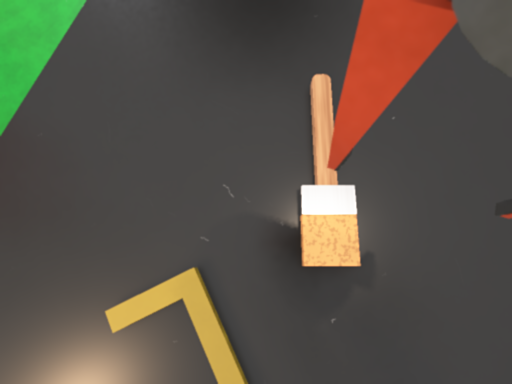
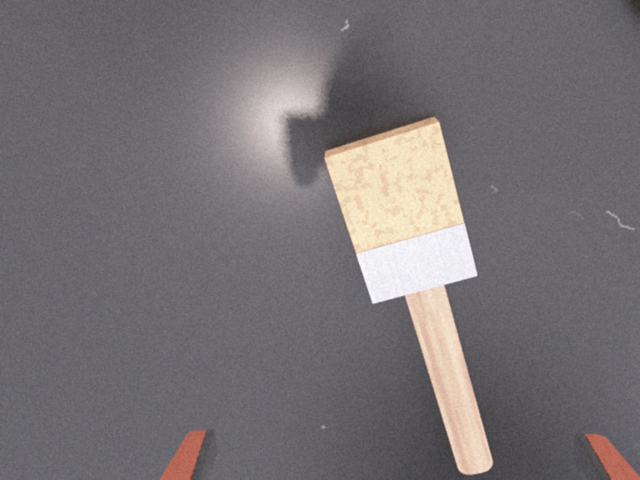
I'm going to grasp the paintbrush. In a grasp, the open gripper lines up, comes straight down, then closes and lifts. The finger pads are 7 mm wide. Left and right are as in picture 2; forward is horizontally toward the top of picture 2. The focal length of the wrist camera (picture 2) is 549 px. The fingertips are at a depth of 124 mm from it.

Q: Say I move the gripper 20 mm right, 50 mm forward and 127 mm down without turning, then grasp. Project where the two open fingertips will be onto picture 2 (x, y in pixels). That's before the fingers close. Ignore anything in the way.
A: (323, 119) and (524, 115)

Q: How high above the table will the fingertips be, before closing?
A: 10 mm

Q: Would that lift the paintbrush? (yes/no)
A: no

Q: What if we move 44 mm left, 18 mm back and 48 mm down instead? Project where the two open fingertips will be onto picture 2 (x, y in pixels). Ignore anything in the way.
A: (118, 372) and (365, 373)

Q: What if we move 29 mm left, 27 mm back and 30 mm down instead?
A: (150, 434) and (418, 437)

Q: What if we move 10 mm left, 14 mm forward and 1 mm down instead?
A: (166, 385) and (533, 387)

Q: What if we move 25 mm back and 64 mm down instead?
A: (260, 364) and (489, 365)

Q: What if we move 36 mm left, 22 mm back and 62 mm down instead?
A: (156, 358) and (384, 358)
